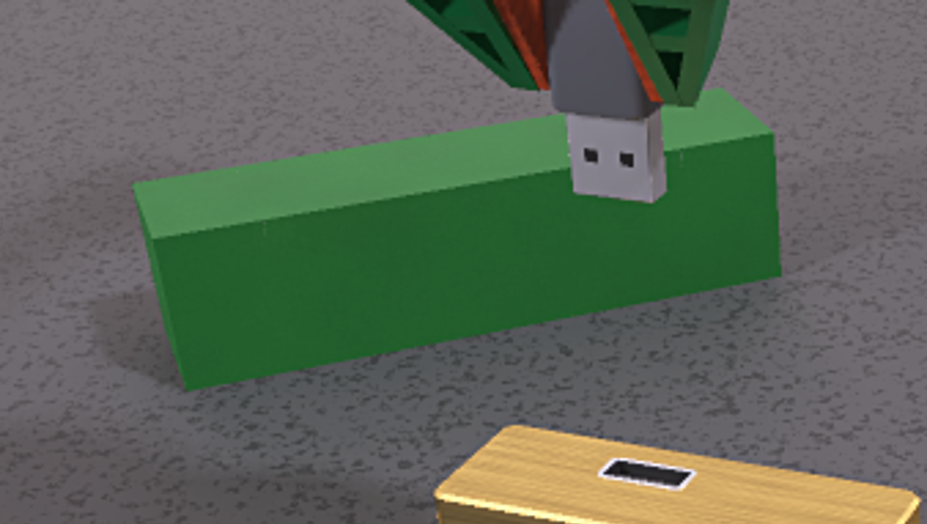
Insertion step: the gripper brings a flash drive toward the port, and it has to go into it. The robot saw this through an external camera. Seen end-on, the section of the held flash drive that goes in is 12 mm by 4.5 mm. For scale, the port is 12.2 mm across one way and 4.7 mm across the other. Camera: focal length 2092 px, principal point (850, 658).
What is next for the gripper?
It's lined up and straight, so push it straight in.
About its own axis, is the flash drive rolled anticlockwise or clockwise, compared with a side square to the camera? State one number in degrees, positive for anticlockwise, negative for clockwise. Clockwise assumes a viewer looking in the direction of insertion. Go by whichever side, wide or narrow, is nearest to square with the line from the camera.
-29
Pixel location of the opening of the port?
(647, 473)
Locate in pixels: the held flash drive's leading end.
(620, 193)
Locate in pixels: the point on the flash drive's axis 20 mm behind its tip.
(606, 44)
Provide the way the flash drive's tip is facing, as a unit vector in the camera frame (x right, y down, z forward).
[0.03, 0.83, 0.56]
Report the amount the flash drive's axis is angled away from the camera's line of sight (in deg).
69°
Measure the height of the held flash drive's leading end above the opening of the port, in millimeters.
43 mm
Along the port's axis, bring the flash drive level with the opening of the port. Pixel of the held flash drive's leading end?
(646, 473)
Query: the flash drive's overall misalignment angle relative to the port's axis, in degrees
0°
